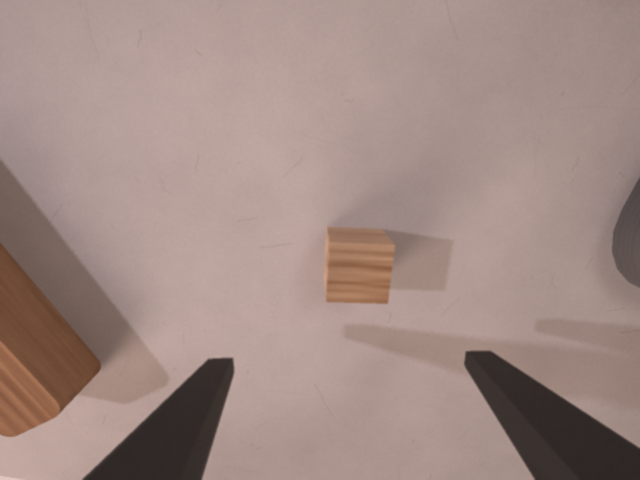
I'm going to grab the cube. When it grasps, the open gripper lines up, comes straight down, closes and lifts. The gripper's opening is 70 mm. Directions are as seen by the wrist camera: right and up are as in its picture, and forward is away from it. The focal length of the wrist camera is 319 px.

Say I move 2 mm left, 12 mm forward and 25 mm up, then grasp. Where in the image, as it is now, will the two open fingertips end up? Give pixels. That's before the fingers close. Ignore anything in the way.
[238, 276] and [444, 271]

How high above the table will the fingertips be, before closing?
14 mm

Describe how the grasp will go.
It's held firmly, and lifts cleanly.

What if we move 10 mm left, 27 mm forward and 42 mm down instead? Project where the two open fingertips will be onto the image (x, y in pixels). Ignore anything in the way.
[226, 446] and [407, 440]

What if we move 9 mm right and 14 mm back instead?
[255, 385] and [525, 377]

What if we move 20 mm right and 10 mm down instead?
[301, 398] and [531, 391]

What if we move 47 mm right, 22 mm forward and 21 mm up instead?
[377, 282] and [564, 278]

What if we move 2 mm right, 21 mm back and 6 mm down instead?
[219, 426] and [514, 417]

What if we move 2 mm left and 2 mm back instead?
[225, 367] and [461, 360]
